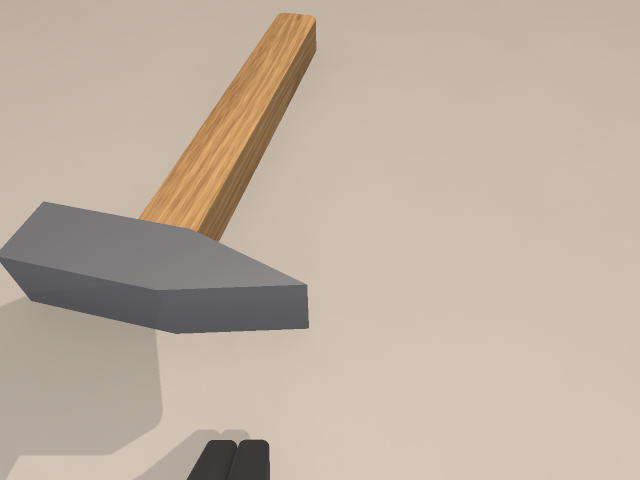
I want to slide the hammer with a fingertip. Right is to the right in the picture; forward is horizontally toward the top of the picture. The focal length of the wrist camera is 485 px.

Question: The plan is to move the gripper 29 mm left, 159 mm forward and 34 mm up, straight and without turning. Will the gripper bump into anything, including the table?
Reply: Yes.

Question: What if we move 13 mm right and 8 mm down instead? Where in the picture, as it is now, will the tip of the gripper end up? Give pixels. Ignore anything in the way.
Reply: (295, 479)
